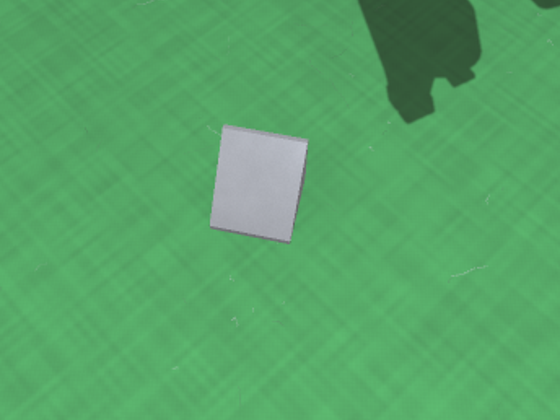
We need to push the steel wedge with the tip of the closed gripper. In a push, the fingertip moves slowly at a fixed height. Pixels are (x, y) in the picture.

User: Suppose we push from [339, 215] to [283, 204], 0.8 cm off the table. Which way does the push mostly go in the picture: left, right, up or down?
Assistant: left

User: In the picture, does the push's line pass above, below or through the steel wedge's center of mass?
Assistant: Below it

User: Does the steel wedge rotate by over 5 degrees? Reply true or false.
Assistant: true
